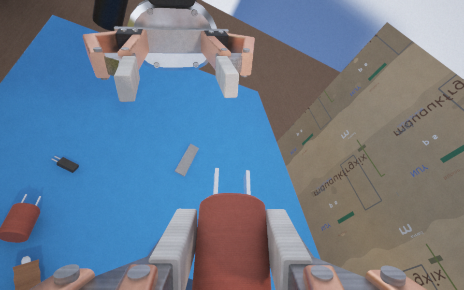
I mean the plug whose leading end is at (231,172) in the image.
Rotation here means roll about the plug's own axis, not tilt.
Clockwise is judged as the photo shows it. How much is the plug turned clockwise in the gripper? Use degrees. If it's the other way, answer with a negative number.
+8
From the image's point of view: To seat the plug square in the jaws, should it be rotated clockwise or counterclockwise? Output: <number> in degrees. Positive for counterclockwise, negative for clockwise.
+8
